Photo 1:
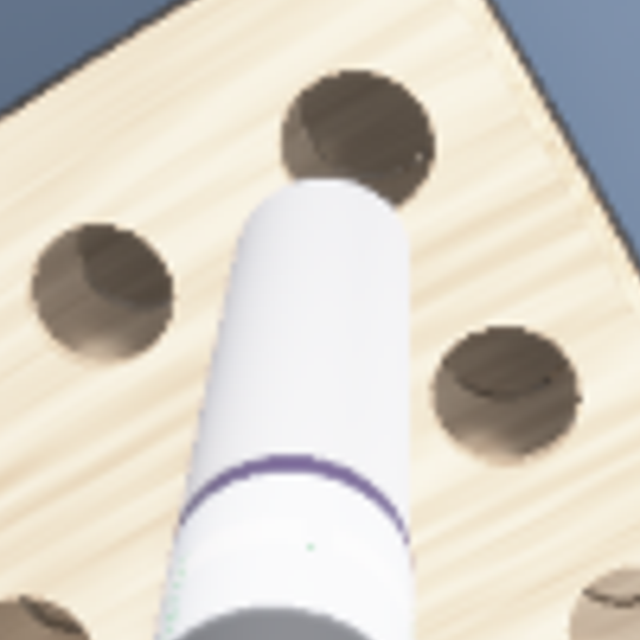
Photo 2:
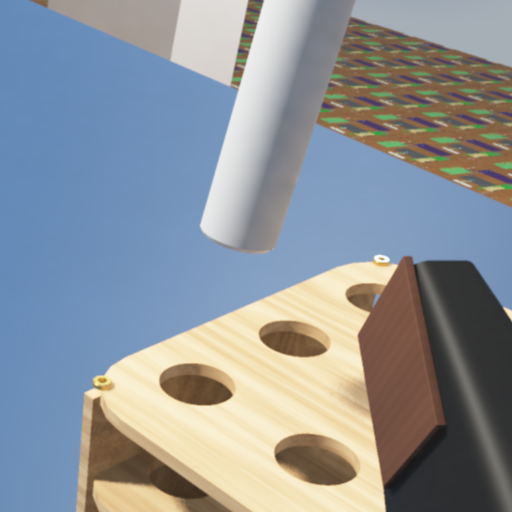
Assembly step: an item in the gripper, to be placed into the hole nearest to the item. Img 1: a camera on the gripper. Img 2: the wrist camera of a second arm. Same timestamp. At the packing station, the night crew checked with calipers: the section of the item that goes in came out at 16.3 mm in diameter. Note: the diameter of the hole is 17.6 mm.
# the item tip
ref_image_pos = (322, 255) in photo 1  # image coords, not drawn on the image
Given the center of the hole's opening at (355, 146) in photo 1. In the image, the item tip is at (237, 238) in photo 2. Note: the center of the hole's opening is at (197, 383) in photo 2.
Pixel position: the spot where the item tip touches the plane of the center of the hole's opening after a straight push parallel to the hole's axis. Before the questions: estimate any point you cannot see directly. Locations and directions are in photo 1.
(351, 182)

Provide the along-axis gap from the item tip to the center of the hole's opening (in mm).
37 mm

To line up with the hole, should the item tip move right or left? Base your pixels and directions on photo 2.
Left

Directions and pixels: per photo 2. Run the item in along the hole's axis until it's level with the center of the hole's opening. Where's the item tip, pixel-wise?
(215, 384)

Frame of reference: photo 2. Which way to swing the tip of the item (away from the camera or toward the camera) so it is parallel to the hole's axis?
Away

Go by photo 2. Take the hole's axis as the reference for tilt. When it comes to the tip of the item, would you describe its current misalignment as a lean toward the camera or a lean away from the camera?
Toward

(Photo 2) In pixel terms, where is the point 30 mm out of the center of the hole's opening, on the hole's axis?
(213, 267)

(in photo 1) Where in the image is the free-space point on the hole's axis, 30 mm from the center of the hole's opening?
(334, 198)

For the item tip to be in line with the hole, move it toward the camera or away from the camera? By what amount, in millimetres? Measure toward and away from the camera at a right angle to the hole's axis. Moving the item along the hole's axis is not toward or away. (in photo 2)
Toward, 1 mm

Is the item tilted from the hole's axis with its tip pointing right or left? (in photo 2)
Left

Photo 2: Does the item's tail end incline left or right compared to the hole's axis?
Right

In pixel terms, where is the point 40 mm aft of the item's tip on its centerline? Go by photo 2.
(294, 49)

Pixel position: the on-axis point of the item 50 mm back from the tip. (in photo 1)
(294, 529)

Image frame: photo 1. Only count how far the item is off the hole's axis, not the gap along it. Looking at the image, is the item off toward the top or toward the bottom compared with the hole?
It's off toward the bottom of the image.

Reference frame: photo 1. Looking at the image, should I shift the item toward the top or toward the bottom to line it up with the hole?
Shift it toward the top of the image.
